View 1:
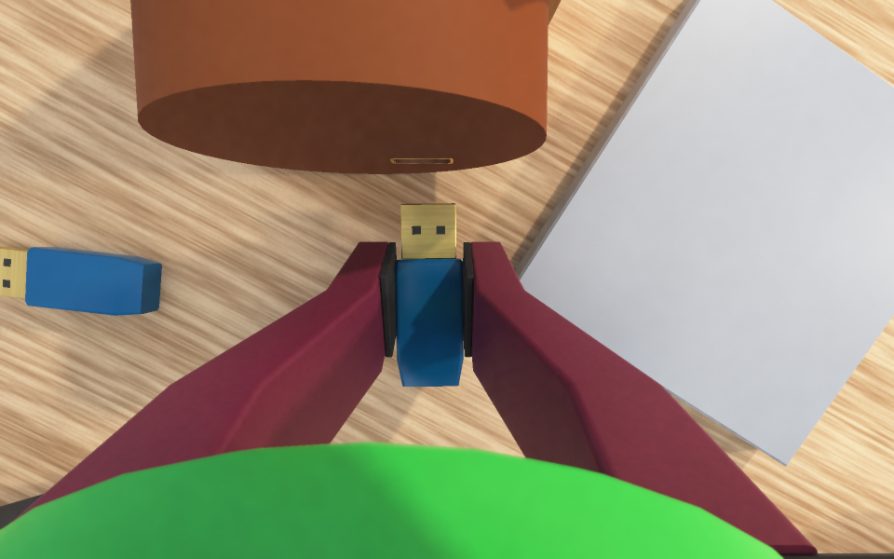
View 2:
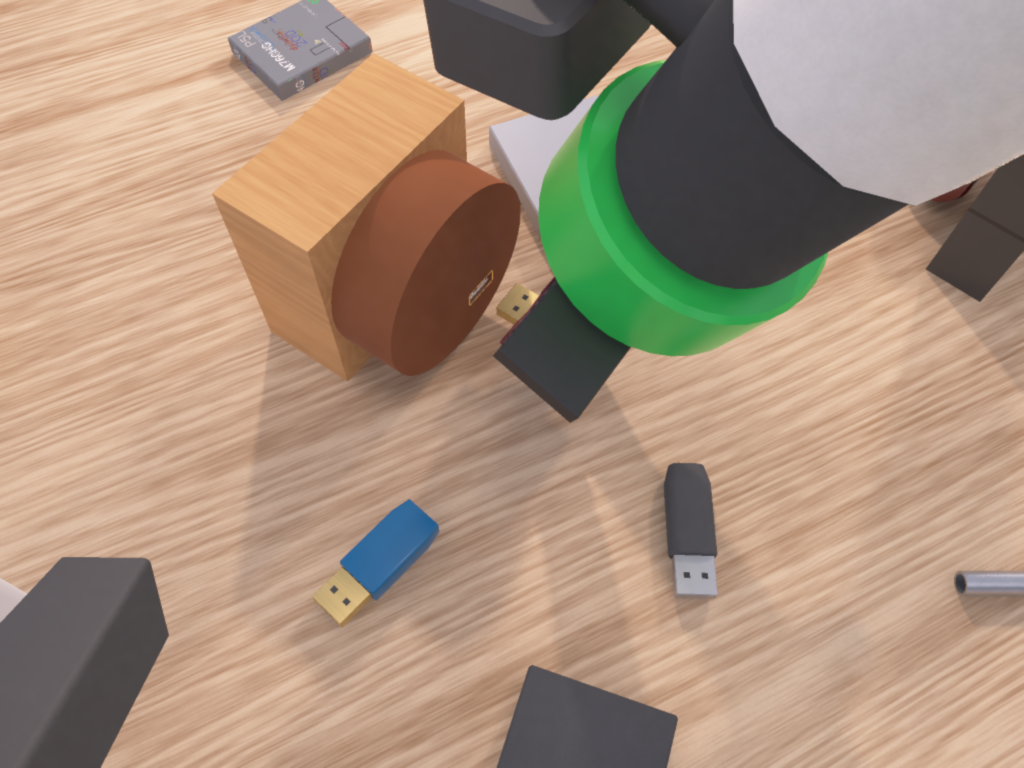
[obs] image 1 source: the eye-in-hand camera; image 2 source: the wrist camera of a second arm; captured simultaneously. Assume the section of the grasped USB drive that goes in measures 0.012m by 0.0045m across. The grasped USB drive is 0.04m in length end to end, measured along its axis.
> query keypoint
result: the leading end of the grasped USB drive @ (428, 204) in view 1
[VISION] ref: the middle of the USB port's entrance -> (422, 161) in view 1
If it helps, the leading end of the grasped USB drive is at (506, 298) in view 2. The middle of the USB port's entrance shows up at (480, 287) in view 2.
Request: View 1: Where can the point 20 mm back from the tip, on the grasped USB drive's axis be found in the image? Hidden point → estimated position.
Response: (429, 294)

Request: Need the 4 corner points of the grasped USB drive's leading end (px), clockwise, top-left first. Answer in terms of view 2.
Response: (516, 282), (516, 289), (495, 314), (495, 307)

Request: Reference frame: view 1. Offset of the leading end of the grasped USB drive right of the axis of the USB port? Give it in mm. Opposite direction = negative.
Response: 1

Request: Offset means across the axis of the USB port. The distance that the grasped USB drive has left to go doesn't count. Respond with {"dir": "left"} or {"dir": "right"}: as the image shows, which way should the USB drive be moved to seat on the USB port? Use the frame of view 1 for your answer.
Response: {"dir": "left"}

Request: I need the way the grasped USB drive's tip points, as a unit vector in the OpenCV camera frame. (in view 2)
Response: [-0.82, -0.50, 0.26]

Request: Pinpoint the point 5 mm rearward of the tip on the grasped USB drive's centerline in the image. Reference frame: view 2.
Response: (518, 305)

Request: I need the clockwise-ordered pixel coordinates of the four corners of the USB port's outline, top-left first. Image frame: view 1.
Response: (392, 158), (451, 158), (450, 163), (394, 163)

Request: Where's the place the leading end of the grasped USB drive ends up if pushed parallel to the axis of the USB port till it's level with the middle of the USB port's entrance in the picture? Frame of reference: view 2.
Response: (483, 285)

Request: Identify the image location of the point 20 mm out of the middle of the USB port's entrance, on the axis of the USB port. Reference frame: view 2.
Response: (530, 316)

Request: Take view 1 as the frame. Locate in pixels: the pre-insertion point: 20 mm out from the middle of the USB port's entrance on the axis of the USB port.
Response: (422, 253)

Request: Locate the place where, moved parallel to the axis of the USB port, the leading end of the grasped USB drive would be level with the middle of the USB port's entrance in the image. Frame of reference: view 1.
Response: (428, 161)

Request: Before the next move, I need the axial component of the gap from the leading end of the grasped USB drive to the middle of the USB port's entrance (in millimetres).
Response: 9
